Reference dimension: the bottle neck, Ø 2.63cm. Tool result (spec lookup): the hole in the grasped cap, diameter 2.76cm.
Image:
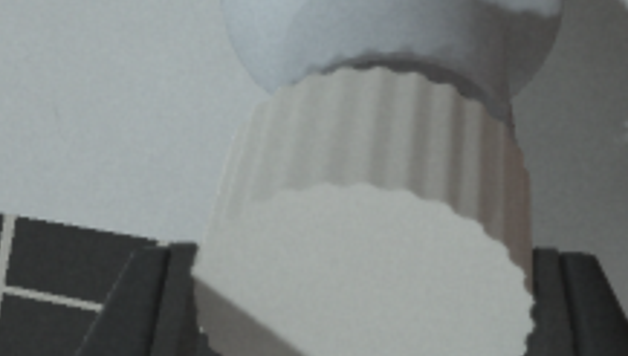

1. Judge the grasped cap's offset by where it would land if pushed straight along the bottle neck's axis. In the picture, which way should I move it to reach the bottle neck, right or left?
right
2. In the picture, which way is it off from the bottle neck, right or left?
left
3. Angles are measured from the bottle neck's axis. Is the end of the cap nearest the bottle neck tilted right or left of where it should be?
right
